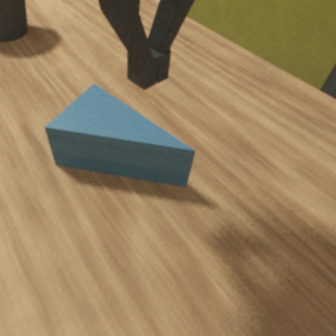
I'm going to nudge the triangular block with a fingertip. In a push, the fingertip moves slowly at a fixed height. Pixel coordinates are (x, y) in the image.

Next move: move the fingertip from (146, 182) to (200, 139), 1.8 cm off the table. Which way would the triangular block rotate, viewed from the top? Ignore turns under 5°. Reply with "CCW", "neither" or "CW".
CCW
